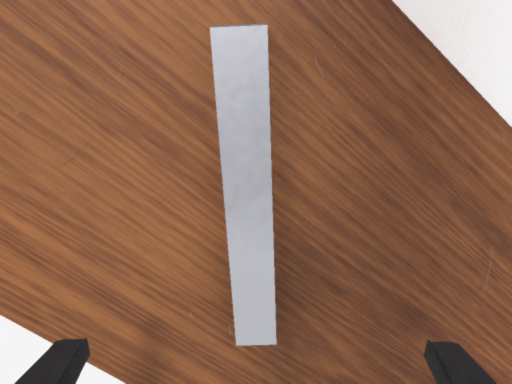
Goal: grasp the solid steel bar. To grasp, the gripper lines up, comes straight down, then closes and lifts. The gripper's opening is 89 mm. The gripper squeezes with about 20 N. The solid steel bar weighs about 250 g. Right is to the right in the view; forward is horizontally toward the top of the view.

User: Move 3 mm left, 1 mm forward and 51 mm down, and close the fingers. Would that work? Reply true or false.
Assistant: true

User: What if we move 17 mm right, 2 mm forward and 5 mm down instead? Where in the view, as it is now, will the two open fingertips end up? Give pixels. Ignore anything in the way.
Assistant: [155, 327] and [481, 329]

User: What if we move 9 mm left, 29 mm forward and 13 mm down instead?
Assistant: [55, 227] and [391, 229]

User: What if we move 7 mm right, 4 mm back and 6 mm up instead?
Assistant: [108, 375] and [459, 377]

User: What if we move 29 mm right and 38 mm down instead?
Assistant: [213, 263] and [467, 264]
